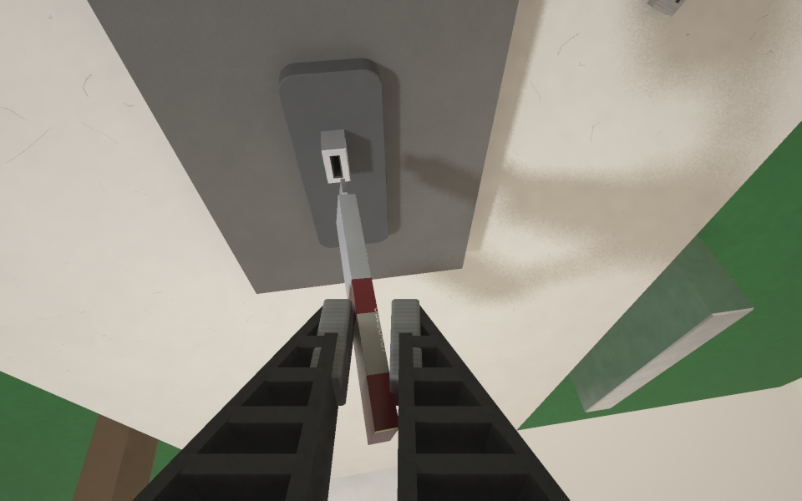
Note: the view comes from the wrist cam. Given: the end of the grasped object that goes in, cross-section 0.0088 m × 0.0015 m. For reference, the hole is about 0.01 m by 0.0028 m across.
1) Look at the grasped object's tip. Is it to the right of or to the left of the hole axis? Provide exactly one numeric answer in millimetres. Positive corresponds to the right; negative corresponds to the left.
1
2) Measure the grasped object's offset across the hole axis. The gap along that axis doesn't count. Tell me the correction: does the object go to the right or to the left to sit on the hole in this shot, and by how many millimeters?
To the left, 1 millimeter
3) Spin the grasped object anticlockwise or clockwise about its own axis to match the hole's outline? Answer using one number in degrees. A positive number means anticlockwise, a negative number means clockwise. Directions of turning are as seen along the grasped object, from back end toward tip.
10
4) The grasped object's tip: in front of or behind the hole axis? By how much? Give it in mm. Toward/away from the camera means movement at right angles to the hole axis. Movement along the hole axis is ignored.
0 mm
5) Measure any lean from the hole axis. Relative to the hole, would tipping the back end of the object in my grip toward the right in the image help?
No
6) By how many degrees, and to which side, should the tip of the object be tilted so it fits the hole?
4° to the right
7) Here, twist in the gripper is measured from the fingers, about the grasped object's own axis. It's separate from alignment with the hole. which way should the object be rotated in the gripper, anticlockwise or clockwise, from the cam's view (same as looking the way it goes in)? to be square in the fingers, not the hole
anticlockwise
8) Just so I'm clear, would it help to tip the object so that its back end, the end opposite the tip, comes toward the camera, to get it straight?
Yes
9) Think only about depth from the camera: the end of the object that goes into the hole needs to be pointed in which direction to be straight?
Away from the camera
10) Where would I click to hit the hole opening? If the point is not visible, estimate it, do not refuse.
[336, 167]
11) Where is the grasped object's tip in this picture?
[341, 187]
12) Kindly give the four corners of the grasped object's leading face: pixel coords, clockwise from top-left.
[340, 178], [344, 178], [343, 195], [339, 195]
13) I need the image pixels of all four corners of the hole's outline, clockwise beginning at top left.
[331, 157], [338, 156], [341, 176], [334, 177]
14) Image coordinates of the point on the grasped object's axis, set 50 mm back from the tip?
[361, 307]
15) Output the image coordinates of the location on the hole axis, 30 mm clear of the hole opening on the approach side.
[340, 225]
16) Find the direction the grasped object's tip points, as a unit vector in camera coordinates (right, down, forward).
[-0.20, -0.80, 0.56]
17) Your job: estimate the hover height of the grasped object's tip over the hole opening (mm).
12 mm
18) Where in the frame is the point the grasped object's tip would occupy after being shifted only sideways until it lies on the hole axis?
[338, 187]
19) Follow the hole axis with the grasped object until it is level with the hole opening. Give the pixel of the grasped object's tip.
[340, 166]
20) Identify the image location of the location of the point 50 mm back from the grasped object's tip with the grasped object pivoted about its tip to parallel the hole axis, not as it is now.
[351, 306]
